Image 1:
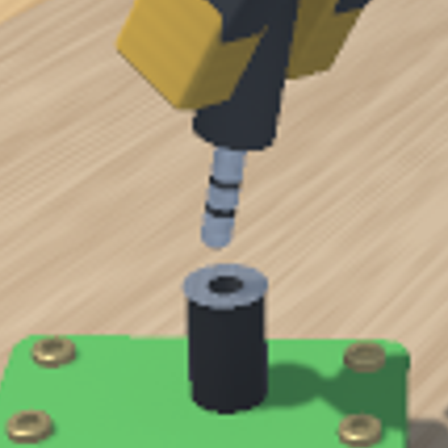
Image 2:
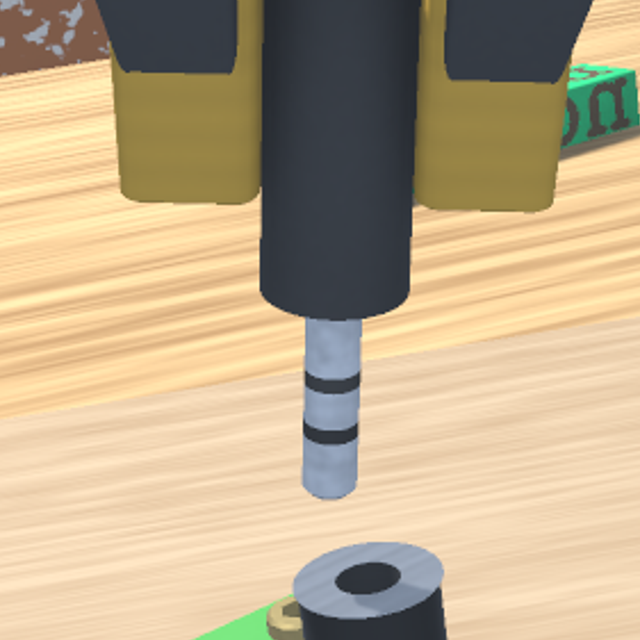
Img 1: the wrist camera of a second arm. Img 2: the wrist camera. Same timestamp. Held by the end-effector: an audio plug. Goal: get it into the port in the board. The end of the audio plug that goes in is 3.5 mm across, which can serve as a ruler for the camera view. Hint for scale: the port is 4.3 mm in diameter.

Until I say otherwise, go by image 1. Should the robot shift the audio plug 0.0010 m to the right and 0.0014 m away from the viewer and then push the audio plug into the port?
No. Swing the audio plug's upper end 10° to the left and 2° toward the viewer, pivoting on its tip. Then make that move, and slide it straight in.
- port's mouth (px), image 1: (225, 285)
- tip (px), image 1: (215, 243)
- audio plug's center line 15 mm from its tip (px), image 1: (235, 125)
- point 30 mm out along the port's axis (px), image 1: (217, 49)
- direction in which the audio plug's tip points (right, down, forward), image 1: [-0.23, 0.88, 0.41]
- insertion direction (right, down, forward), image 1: [-0.06, 0.87, 0.49]
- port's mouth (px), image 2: (367, 578)
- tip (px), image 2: (329, 490)
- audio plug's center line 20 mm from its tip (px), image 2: (336, 196)
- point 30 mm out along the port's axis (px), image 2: (310, 128)
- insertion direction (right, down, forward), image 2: [0.12, 0.97, 0.19]
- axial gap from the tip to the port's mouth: 0.0065 m
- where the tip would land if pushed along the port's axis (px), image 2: (341, 583)
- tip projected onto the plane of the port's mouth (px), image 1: (216, 292)
